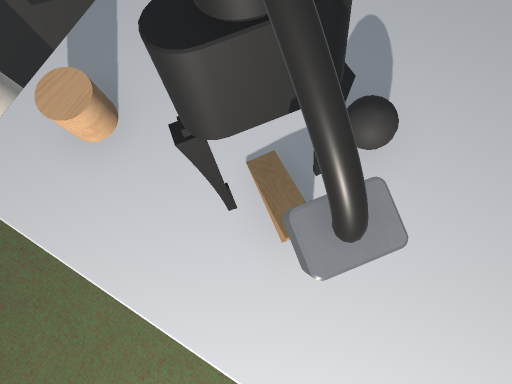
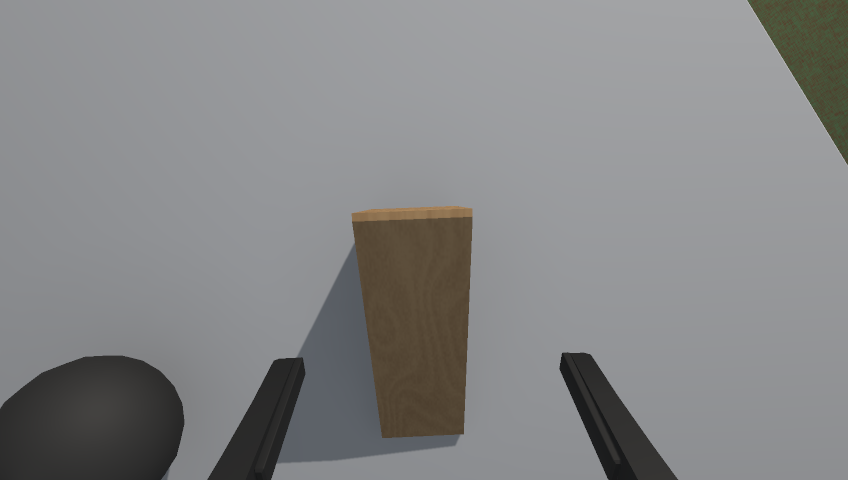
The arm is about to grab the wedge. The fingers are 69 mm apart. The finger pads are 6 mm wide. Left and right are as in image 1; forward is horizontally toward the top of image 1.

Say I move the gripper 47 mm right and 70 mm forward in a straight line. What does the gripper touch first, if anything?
The ball
